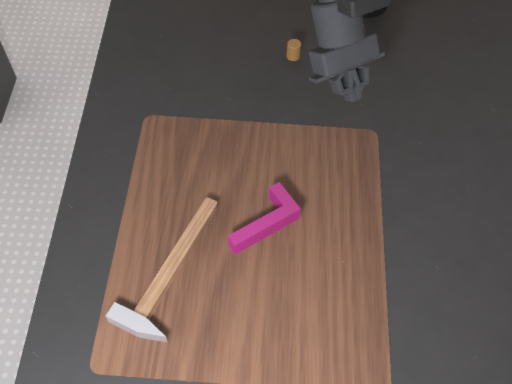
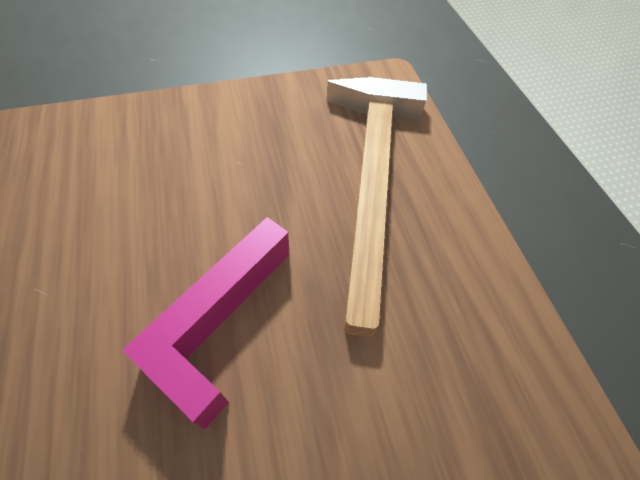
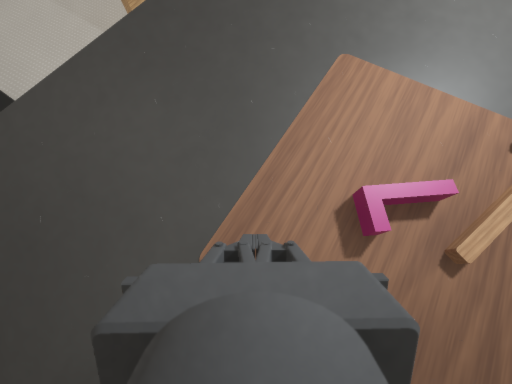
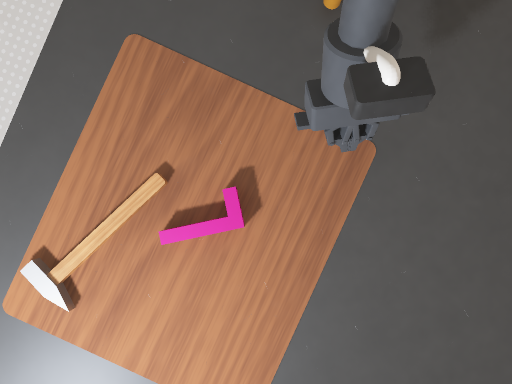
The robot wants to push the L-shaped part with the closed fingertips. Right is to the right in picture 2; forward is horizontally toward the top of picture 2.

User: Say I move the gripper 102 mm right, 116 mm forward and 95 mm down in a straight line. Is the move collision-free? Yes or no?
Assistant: Yes
